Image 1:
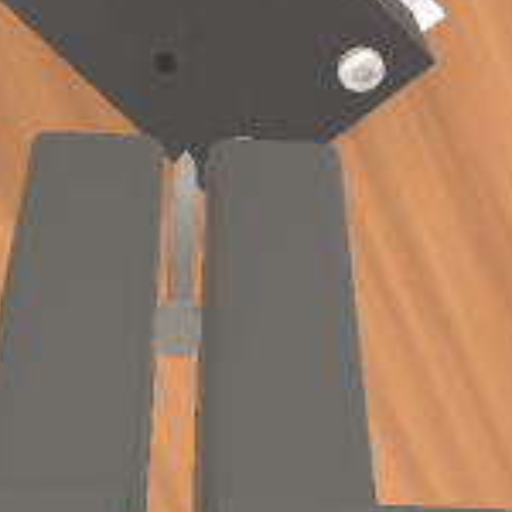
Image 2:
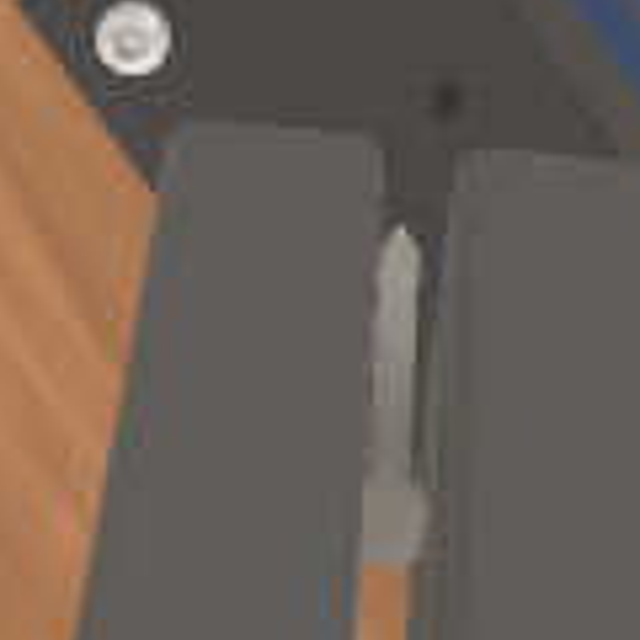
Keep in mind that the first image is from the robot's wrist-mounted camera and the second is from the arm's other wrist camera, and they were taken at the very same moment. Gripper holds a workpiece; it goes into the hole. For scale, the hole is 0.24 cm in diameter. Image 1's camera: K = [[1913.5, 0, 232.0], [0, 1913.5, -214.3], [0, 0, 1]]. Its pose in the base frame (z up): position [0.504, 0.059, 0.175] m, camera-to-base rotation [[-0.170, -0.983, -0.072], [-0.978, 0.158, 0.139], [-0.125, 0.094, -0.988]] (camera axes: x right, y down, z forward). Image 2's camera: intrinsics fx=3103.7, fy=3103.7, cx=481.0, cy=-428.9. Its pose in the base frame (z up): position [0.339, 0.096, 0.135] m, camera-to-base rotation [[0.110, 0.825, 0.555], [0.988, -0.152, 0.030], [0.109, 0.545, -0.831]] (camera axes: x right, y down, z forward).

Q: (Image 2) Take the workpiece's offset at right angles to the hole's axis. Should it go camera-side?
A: Yes.
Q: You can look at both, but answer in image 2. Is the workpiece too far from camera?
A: Yes
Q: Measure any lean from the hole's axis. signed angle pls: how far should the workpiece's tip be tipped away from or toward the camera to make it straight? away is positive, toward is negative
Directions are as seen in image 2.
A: +3°
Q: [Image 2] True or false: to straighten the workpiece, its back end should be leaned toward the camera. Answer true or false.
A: true
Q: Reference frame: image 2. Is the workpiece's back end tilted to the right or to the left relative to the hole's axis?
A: right
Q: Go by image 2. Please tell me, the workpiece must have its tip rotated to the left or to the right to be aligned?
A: To the right.
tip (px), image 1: [185, 152]
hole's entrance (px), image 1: [165, 63]
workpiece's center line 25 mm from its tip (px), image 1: [178, 321]
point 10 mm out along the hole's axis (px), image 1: [178, 123]
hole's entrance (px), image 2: [445, 104]
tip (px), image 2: [401, 226]
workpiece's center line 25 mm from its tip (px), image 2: [387, 508]
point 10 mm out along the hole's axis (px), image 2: [417, 173]
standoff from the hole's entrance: 15 mm
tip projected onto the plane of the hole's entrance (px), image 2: [444, 114]
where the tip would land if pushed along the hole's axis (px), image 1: [165, 56]
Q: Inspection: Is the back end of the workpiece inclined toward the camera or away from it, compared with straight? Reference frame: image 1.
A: The back end is inclined 7° toward the camera.
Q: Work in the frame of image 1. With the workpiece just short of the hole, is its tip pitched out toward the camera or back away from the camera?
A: Back away from the camera
